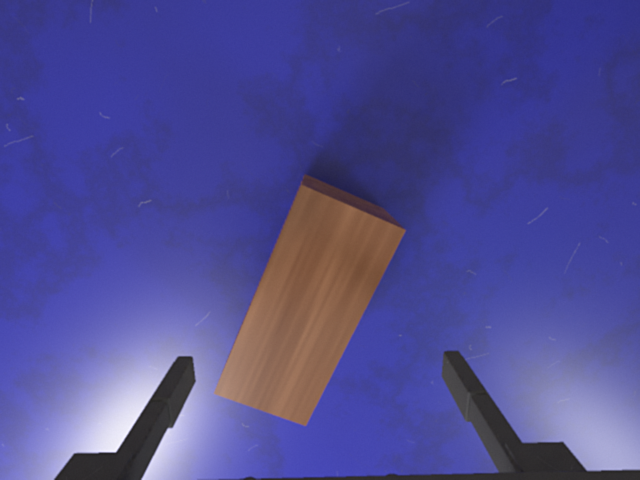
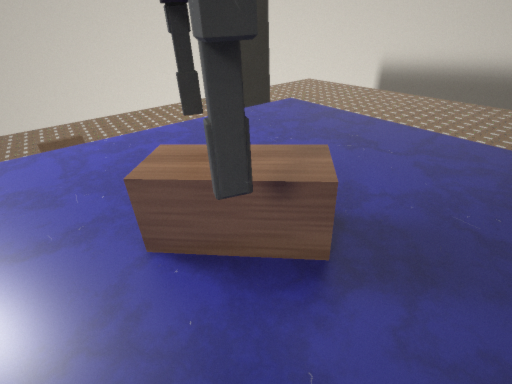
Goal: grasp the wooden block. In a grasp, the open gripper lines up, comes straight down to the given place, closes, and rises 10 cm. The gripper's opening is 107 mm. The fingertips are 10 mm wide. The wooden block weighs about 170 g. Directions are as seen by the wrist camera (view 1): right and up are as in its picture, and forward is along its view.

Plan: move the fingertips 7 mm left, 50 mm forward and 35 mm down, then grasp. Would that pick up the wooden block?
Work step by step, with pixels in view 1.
Open fingertips: (213, 399) and (400, 395)
Their height above the table: 30 mm
Way in: clear.
The fingers overlap it by 23 mm from their tips.
They meet a corner or a slope.
That's too steep for friction to hold.
Answer: No

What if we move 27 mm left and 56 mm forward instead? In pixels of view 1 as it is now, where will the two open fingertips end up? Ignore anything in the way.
(182, 335) and (364, 331)

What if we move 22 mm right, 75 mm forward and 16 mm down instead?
(270, 351) and (437, 348)

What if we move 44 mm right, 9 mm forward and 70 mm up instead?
(299, 207) and (532, 204)
